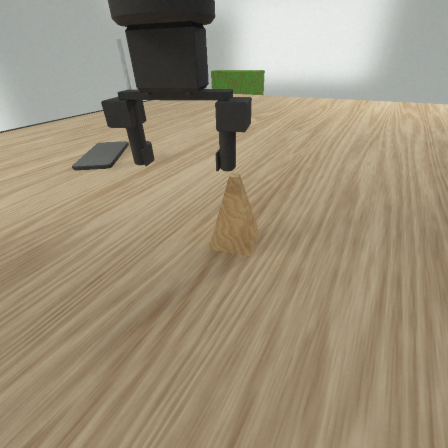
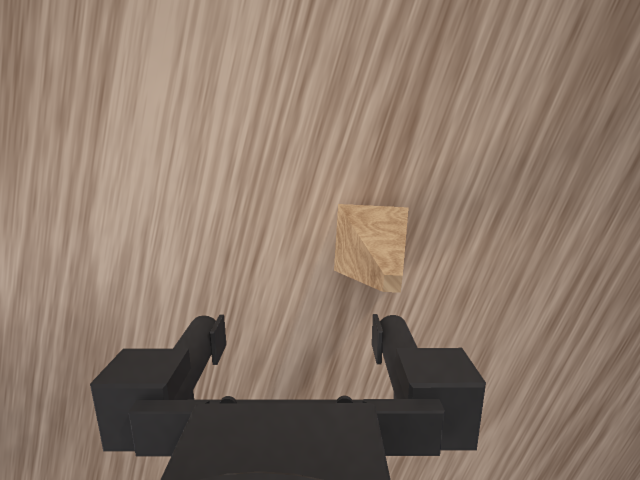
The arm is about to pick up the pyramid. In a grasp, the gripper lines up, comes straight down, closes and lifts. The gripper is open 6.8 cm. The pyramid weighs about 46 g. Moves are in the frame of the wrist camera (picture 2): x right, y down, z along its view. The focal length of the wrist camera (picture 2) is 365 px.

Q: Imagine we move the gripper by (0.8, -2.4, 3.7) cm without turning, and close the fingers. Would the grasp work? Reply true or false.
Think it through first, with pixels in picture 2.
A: Open fingertips: (256, 271) and (376, 270)
Their height above the table: 5.3 cm
Way in: a finger hits the pyramid at (390, 276).
Answer: false

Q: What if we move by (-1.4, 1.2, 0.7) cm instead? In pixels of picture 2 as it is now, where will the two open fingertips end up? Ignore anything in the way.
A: (200, 351) and (341, 350)

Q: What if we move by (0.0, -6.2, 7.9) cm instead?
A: (255, 209) and (355, 209)

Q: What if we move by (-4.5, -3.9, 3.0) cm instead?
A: (158, 243) and (282, 243)

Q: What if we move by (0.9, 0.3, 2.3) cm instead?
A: (254, 324) and (383, 324)

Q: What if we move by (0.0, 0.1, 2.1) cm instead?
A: (236, 321) and (366, 321)

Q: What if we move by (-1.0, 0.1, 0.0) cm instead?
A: (203, 331) and (349, 330)

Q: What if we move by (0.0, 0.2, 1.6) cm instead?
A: (233, 326) and (367, 325)
